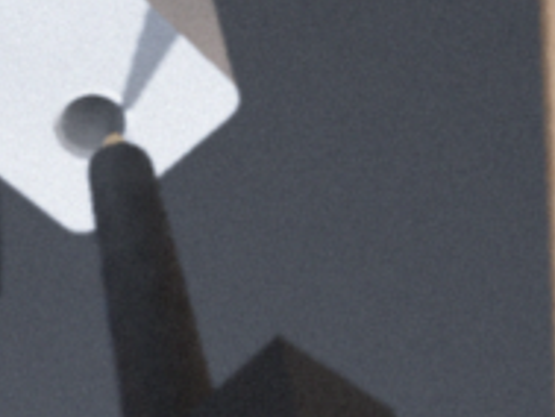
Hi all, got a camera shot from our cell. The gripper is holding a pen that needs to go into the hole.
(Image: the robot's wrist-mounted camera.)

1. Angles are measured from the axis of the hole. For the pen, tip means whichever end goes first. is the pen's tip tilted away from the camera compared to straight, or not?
yes

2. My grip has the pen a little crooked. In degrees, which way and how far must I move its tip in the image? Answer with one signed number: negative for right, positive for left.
-4°

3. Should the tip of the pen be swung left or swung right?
It should be swung right.

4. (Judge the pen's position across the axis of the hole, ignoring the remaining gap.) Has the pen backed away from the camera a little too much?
Yes

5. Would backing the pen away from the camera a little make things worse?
Yes

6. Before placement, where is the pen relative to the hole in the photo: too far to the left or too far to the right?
It's too far to the right.

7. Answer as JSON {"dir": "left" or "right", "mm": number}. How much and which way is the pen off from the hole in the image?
{"dir": "right", "mm": 3}
